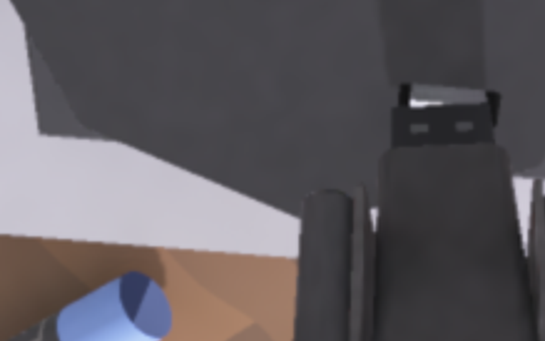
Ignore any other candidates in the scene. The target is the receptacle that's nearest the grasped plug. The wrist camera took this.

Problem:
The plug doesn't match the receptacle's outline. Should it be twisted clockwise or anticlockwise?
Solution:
clockwise
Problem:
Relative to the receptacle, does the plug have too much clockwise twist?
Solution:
No.
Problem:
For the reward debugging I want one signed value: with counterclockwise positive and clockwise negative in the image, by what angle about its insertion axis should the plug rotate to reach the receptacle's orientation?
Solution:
-7.6°
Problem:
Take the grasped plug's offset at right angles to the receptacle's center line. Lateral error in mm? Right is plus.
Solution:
-1 mm
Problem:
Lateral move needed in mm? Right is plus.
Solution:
1 mm
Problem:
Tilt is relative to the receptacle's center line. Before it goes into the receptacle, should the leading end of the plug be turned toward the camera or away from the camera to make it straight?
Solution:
away
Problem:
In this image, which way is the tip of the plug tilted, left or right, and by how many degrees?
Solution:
Left, 2.5 degrees
